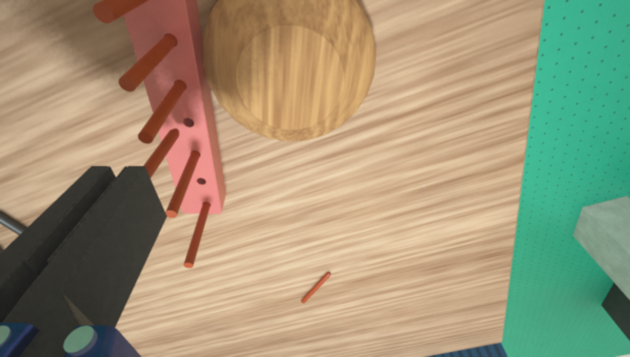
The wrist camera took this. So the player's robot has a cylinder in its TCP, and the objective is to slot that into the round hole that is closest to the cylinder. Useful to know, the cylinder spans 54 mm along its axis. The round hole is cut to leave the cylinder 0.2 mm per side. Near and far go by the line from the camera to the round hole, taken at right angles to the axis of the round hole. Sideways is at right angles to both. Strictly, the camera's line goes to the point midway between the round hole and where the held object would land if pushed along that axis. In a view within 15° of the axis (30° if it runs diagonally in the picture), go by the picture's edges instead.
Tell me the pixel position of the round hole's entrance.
x=188, y=122
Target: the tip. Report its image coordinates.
x=176, y=130
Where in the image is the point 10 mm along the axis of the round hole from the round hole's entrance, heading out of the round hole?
x=182, y=134
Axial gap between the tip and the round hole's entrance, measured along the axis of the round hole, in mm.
6.5 mm
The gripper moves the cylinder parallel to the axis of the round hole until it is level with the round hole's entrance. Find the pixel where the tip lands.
x=180, y=123
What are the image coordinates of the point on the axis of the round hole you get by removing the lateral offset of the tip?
x=185, y=129
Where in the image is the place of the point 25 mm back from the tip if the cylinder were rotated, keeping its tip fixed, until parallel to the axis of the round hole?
x=158, y=164
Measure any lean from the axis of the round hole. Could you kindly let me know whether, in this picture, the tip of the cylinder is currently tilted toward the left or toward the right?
The tip is tilted toward the right.
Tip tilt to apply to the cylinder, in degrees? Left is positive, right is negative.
+4°
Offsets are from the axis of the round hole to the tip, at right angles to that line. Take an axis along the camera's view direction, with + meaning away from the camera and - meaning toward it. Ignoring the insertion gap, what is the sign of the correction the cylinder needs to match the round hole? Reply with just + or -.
-
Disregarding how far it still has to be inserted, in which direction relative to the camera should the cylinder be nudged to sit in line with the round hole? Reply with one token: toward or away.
toward
